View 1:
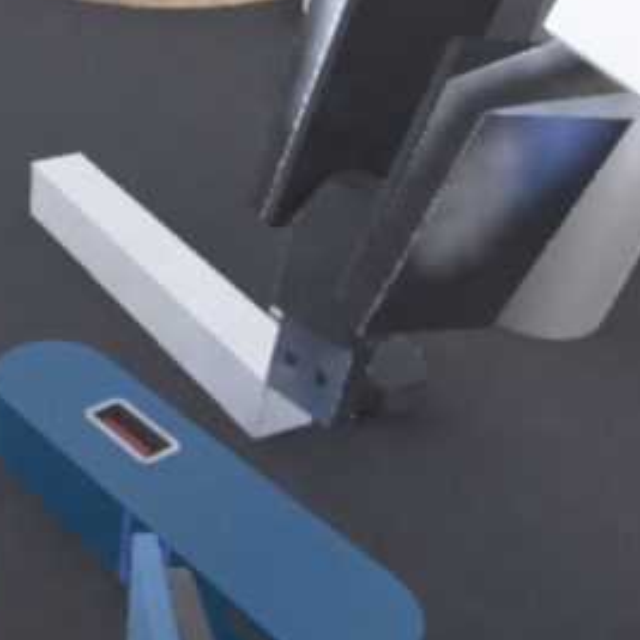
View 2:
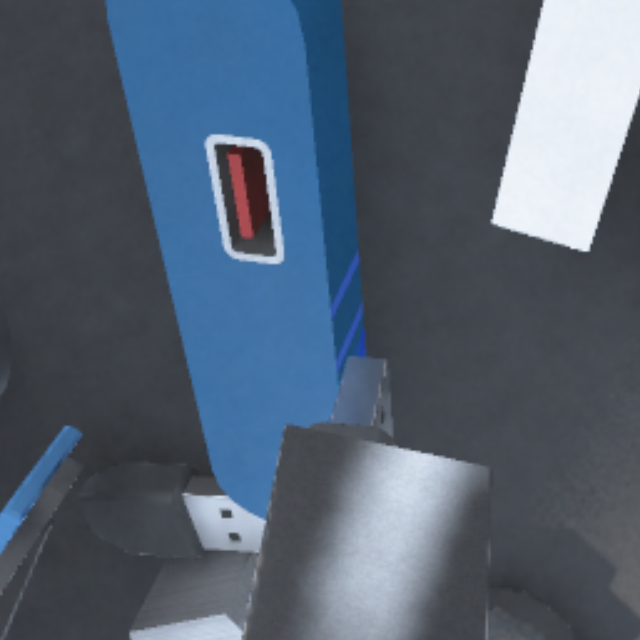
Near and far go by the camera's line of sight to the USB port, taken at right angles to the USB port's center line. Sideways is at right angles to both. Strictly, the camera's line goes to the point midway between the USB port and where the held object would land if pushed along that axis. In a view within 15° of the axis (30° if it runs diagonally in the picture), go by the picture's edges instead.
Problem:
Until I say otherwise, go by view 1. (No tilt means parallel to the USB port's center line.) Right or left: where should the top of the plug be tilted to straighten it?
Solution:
left

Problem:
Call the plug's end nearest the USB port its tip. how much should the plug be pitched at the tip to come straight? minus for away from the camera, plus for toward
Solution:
-3°

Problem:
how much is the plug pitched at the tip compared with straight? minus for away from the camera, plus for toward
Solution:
+3°

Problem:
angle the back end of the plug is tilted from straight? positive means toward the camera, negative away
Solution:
-3°

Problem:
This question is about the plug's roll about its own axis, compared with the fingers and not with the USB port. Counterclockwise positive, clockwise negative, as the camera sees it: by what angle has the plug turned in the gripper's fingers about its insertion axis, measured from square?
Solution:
15°

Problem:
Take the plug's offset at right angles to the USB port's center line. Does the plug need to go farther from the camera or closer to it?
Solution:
Farther from the camera, by 1.0 mm.

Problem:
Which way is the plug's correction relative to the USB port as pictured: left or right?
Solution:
Left
